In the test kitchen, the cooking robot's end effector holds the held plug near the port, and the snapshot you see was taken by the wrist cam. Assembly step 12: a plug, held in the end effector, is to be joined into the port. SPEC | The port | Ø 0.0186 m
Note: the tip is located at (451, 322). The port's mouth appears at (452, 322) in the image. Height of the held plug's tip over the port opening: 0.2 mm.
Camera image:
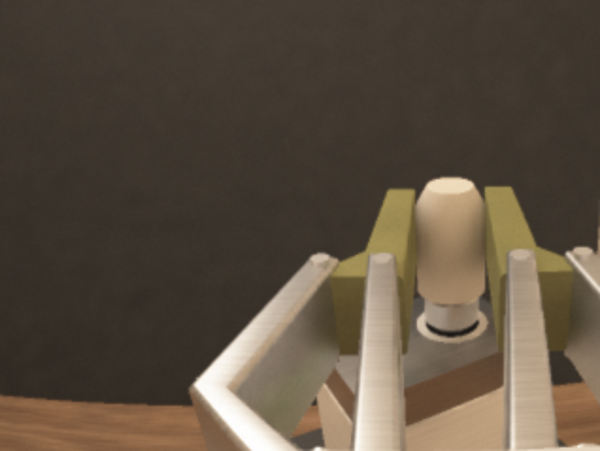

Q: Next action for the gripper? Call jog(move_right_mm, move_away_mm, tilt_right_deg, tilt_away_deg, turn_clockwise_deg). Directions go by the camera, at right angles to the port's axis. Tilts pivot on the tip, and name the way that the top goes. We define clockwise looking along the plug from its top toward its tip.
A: jog(0.2, 0.0, -1, 0, 0)
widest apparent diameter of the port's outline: 54 px
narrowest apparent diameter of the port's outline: 29 px
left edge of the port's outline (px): (425, 323)
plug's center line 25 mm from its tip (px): (451, 257)
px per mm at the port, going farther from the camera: 1.6
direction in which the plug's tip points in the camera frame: [0.04, 0.94, 0.33]
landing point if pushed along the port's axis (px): (451, 322)
